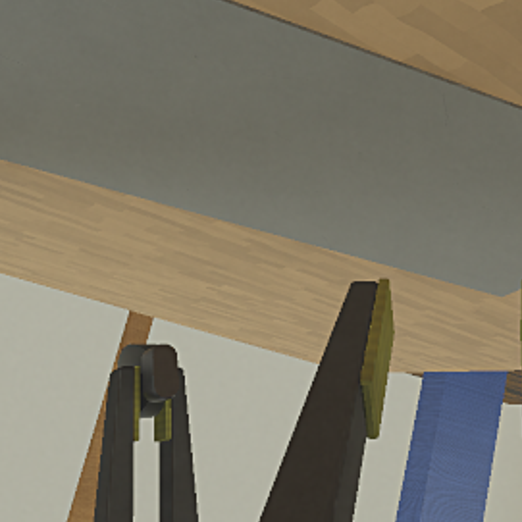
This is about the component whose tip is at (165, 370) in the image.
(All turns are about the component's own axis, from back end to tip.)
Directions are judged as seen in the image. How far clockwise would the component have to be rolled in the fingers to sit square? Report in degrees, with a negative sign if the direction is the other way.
+3
